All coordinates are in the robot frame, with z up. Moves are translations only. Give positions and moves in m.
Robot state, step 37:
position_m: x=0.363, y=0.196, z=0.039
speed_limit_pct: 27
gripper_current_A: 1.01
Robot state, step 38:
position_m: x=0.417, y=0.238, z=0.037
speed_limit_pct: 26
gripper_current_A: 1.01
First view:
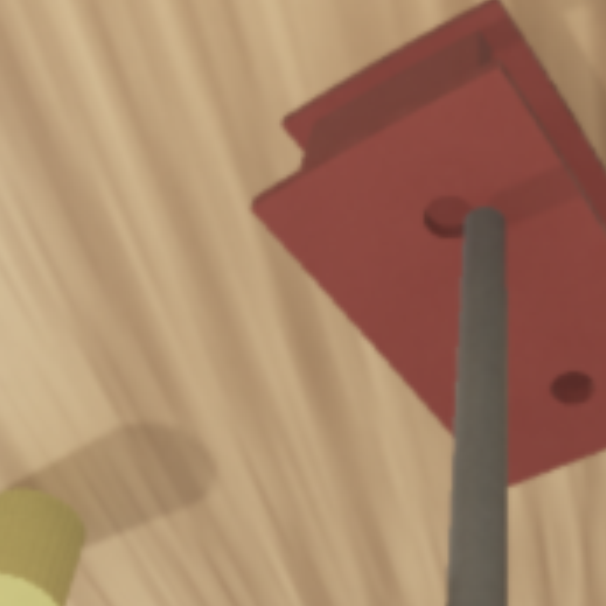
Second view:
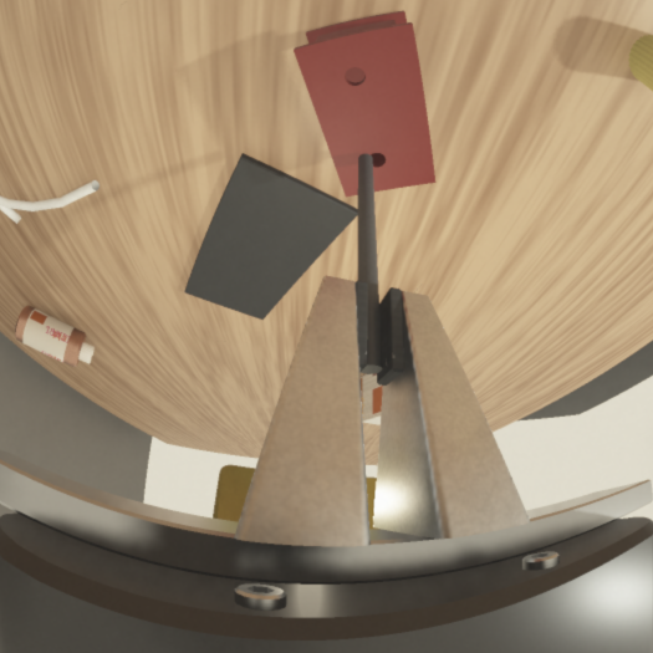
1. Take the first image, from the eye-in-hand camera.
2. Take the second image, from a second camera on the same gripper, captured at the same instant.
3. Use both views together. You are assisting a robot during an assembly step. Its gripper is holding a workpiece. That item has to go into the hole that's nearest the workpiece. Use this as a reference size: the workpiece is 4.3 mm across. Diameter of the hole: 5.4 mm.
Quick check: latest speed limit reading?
26%

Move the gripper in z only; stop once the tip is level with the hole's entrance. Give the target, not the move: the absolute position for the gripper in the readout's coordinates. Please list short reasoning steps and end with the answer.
Now at x=0.417, y=0.238, z=0.037
Move by x=0.000, y=0.000, z=-0.001
x: 0.417 + 0.000 = 0.417
y: 0.238 + 0.000 = 0.238
z: 0.037 - 0.001 = 0.036
Answer: x=0.417, y=0.238, z=0.036

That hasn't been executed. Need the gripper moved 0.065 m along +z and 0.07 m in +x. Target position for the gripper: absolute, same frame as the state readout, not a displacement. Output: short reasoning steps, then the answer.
Now at x=0.417, y=0.238, z=0.037
Move by x=0.070, y=0.000, z=0.065
x: 0.417 + 0.070 = 0.487
y: 0.238 + 0.000 = 0.238
z: 0.037 + 0.065 = 0.102
Answer: x=0.487, y=0.238, z=0.102
